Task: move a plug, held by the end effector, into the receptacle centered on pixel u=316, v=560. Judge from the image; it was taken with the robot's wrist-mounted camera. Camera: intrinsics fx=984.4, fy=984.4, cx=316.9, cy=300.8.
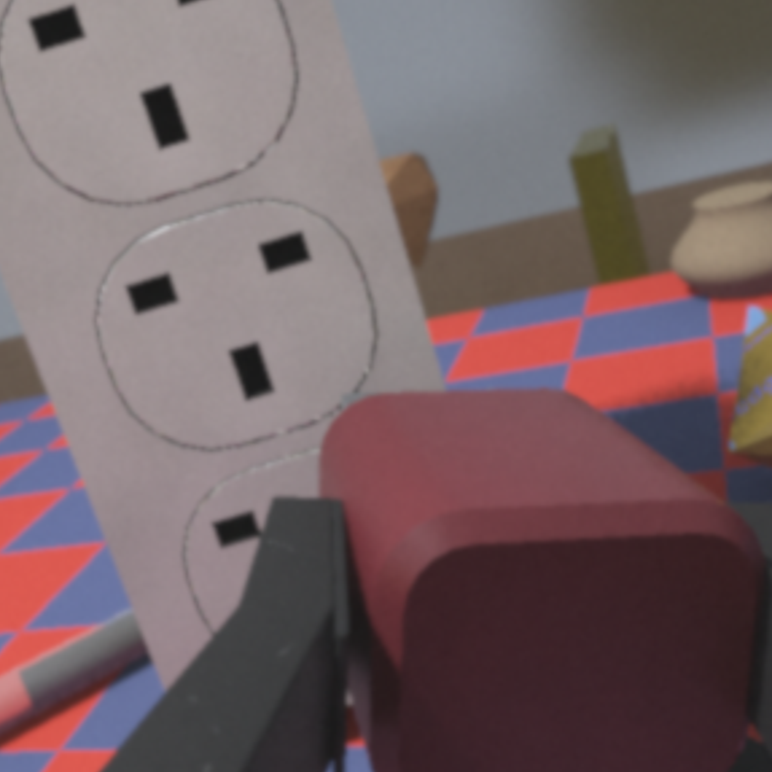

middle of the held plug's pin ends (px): [430, 461]
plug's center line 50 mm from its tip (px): [546, 630]
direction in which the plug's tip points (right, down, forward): [-0.13, -0.20, 0.97]
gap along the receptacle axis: 11 mm
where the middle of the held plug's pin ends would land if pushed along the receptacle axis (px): [421, 436]
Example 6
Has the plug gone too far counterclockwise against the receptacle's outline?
No
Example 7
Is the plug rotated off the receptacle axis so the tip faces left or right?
left
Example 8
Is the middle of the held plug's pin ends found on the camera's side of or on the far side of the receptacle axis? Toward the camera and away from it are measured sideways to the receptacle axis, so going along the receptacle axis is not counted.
camera's side
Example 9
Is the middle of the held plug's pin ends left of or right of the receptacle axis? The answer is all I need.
right
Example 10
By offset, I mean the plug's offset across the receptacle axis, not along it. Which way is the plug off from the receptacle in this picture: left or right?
right
